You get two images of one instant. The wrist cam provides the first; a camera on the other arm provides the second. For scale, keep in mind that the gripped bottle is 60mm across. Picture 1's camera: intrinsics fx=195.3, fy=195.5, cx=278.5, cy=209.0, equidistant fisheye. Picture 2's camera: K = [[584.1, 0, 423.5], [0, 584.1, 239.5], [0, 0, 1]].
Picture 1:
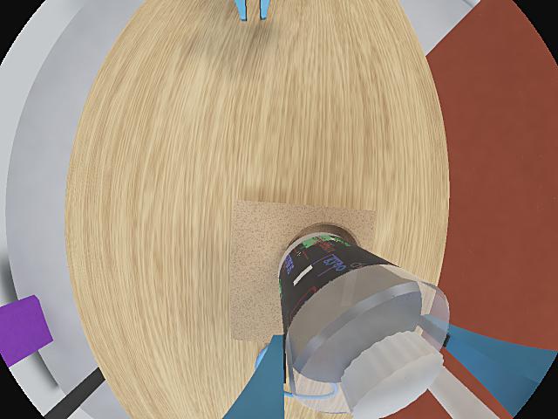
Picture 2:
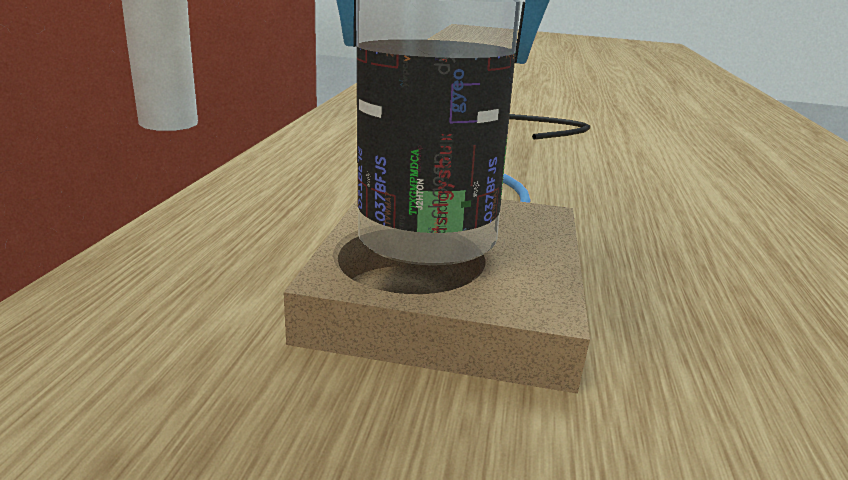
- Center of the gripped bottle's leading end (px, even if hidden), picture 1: (318, 271)
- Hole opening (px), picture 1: (325, 263)
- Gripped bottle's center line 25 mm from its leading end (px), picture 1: (327, 284)
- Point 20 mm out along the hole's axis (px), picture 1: (331, 271)
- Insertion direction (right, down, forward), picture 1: [-0.01, -0.01, 1.00]
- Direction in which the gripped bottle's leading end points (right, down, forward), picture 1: [-0.04, -0.03, 1.00]
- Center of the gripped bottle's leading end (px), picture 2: (427, 236)
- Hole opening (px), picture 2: (409, 254)
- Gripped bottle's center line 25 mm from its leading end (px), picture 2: (429, 181)
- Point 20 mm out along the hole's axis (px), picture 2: (412, 212)
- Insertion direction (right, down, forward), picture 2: [-0.06, 0.90, 0.44]
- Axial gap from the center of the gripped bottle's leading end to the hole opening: 8.0 mm
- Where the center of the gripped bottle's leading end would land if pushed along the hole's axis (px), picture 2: (426, 252)
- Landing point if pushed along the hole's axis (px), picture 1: (316, 268)
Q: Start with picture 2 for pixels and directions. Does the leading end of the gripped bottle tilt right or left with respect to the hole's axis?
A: Right
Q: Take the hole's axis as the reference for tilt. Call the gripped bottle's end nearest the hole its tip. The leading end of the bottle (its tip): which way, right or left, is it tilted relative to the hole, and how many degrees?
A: Right, 2°
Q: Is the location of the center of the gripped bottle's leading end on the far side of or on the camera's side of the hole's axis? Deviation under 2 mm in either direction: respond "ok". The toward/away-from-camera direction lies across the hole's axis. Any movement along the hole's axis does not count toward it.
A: Far side
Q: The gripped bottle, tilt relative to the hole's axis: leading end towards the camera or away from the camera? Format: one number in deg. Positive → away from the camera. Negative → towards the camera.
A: -2
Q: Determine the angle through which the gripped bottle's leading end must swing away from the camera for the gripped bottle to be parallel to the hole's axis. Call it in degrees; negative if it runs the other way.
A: 2
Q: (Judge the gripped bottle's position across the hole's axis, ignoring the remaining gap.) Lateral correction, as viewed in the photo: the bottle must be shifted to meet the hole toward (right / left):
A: Left
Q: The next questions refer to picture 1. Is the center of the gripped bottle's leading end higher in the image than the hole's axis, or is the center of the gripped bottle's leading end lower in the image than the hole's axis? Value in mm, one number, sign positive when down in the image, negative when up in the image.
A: 3.5
